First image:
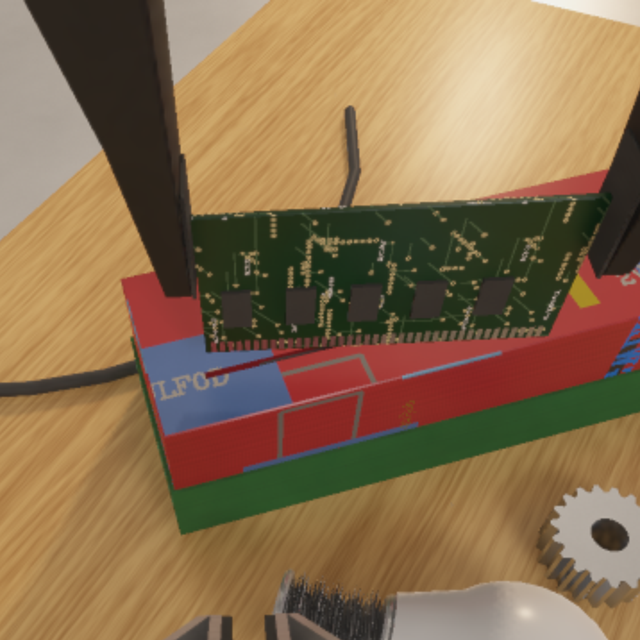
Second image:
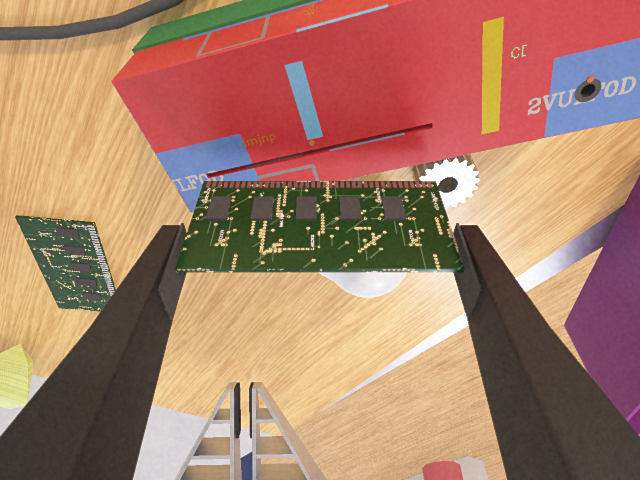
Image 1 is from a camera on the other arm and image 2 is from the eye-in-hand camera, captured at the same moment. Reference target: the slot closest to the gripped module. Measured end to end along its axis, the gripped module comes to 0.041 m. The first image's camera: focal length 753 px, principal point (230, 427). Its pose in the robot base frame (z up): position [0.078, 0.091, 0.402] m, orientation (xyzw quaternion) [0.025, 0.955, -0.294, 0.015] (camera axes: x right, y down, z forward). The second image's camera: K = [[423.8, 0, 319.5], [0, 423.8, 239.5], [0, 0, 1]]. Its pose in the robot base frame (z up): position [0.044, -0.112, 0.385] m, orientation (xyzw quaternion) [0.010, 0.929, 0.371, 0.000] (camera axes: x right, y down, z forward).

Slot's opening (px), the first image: (360, 337)
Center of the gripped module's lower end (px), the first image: (375, 342)
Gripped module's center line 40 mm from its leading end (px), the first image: (398, 209)
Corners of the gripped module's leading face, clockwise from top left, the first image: (213, 347), (538, 332), (540, 337), (213, 353)
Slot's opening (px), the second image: (314, 152)
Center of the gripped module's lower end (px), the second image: (320, 182)
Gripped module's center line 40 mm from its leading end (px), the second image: (320, 268)
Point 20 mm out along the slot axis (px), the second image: (314, 186)
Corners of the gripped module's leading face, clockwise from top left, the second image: (209, 180), (430, 180), (430, 184), (209, 184)
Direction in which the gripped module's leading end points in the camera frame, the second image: [0.00, -0.70, 0.71]
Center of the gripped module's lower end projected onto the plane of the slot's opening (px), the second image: (319, 170)
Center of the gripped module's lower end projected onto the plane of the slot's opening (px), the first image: (372, 361)

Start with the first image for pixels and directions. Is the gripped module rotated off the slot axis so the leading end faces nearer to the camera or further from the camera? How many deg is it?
Further, 1°

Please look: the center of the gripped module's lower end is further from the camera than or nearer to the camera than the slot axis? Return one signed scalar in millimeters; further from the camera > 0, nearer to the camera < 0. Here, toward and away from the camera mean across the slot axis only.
-7.1

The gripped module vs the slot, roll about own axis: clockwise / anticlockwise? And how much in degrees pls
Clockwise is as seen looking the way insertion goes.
Clockwise, 14°

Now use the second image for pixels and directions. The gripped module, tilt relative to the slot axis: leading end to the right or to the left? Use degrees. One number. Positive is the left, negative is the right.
0
